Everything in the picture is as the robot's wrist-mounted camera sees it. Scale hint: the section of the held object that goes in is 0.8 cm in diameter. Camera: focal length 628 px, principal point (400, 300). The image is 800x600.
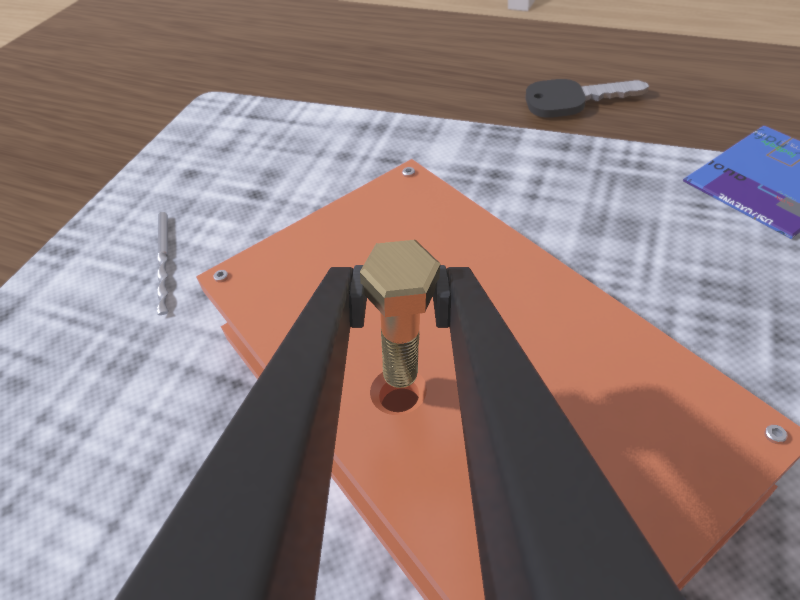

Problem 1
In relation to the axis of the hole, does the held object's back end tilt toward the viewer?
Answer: Yes
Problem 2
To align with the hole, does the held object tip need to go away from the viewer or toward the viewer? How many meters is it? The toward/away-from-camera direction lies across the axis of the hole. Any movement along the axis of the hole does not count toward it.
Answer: 0.0003 m toward
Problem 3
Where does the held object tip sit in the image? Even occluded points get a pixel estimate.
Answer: (400, 373)
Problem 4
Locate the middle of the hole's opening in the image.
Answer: (398, 390)
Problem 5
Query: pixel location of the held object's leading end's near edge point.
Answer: (402, 388)
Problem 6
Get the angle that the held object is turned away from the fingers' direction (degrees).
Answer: 60
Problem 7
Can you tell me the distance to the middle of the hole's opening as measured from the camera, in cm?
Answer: 14.7 cm
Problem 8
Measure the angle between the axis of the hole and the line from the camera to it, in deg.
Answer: 34
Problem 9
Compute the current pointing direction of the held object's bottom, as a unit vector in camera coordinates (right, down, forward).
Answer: [0.00, 0.59, 0.81]
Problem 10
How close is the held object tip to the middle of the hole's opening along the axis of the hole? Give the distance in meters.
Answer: 0.0060 m
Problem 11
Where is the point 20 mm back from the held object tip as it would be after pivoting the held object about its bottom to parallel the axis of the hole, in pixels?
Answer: (390, 316)
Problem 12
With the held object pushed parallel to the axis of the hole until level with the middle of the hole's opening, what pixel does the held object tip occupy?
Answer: (402, 388)
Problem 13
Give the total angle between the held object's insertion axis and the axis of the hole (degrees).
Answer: 8
